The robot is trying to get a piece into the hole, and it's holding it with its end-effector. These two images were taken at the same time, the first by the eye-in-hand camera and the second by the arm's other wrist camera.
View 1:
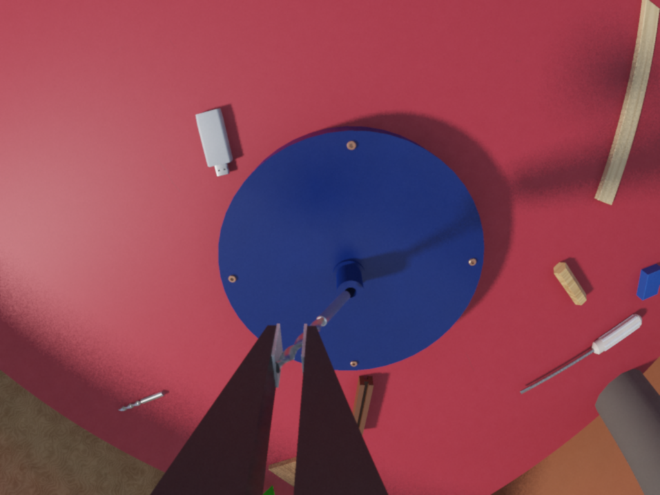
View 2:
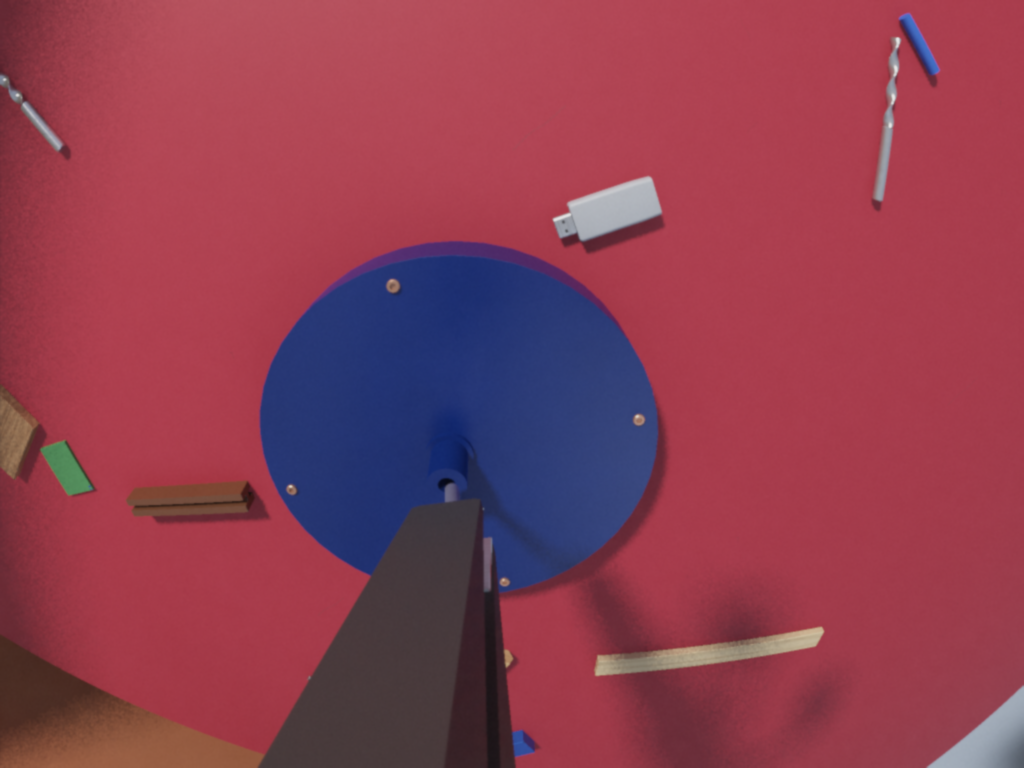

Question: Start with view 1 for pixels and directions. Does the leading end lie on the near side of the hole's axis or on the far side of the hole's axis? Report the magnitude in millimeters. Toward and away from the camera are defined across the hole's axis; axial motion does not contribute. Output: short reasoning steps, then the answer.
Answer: View 1: leading end at (345, 295), hole at (350, 292)
View 2: leading end at (451, 490), hole at (446, 485)
Let g be the gap along the axis, d the offset away from view 1's camera, and s the offset to the right in view 1
s ≈ -2.5 mm
In view 1 it looks 1.0 mm out along the axis: 0.53 g + 0.85 d + 0.01 s = 1.0
In view 2 it looks 1.9 mm across the axis (right is positive): -0.92 d + 0.4 s = 1.9
Solving: g = 7.0 mm, d = -3.2 mm
Final answer: 3.2 mm to the near side
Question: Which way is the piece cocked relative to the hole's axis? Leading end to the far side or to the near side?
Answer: Far side
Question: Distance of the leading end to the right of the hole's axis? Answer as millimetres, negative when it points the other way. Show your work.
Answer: Leading end at (345, 295), hole at (350, 292)
Gap along the axis ≈ 7.1 mm
Pushed straight in, it lands at (345, 287)
Its miss has a component of 4.6 px left
Scale that way ≈ 1.86 px/mm
Offset = 4.6 / 1.86 = 2.5 mm
Final answer: -2.5
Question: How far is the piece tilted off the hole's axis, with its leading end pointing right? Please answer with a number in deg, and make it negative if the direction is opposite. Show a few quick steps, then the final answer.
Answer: Leading end at (345, 295)
50 mm back along its center line: (303, 339)
If it were straight, that would be at (350, 360)
The difference has a component of 44.6 px left
At about 2.47 px/mm, that's 44.6 / 2.47 = 18.1 mm
Its rear end leans asin(18.1 / 50) = 21° that way, so its leading end points right
Final answer: 21
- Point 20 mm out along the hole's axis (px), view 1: (352, 313)
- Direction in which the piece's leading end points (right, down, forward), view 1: [0.38, -0.25, 0.89]
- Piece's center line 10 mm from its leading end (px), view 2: (452, 497)
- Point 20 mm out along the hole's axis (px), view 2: (443, 520)
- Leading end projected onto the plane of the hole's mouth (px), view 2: (452, 478)
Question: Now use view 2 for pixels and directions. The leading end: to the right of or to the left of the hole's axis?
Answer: Right
